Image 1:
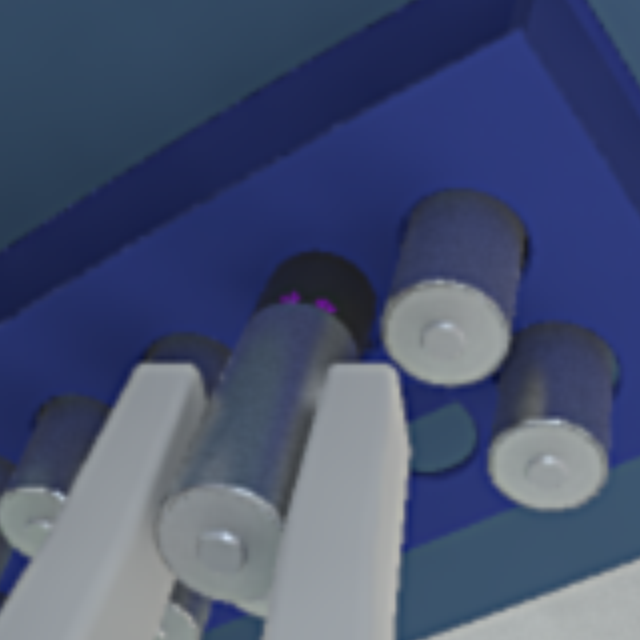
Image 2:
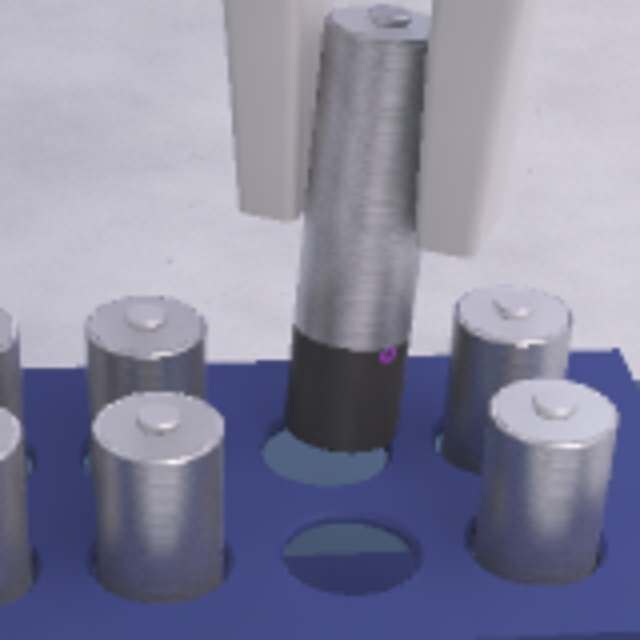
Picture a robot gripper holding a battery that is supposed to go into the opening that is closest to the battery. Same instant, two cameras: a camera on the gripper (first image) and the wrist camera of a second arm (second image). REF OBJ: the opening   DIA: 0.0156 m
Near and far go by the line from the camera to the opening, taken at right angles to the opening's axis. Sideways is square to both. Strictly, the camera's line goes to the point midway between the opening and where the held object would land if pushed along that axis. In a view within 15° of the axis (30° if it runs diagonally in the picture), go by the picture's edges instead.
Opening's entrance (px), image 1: (321, 318)
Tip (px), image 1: (321, 300)
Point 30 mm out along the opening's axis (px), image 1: (269, 477)
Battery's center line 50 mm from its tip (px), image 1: (223, 547)
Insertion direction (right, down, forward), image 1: [-0.01, -0.60, 0.80]
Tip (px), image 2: (340, 428)
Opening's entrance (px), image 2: (324, 447)
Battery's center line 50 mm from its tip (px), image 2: (389, 22)
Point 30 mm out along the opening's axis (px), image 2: (336, 225)
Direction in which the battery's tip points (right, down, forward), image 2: [-0.09, 0.83, 0.55]
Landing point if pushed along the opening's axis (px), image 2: (339, 434)
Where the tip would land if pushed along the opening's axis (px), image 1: (322, 296)

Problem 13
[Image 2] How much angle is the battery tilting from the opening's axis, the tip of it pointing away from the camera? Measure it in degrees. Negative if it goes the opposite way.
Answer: -6

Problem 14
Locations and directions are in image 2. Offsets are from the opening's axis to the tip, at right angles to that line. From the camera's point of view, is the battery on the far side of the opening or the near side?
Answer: The far side

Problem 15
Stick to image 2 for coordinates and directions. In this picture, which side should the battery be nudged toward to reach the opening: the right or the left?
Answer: It should be nudged toward the left.

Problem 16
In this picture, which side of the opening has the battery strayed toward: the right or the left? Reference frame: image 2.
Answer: It has strayed toward the right.

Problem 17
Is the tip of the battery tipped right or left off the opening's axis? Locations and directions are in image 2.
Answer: Left

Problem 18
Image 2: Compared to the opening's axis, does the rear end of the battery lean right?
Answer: Yes

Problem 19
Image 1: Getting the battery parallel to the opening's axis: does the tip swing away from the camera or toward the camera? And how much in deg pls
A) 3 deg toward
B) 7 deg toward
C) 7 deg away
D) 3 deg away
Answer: B

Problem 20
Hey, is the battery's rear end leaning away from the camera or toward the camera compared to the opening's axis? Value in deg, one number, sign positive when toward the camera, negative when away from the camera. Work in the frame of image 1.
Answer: +7
